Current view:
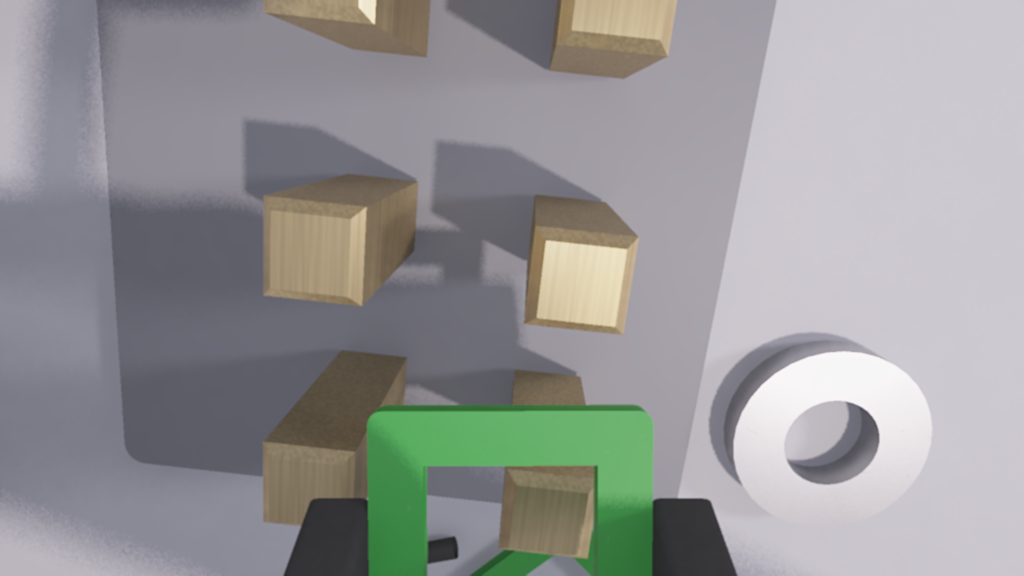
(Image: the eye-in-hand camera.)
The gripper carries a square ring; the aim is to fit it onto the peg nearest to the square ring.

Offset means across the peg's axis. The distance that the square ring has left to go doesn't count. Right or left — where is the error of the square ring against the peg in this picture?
Left
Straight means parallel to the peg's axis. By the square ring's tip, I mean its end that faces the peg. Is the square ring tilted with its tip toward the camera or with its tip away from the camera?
It's tilted 12° with its tip away from the camera.
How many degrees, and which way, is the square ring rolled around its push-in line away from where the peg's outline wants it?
6° counterclockwise.
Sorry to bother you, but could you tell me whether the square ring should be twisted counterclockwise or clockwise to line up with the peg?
Clockwise
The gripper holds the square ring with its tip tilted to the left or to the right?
The tip is tilted to the left.
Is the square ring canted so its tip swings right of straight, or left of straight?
Left
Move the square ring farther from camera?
Yes
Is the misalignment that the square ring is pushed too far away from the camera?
No
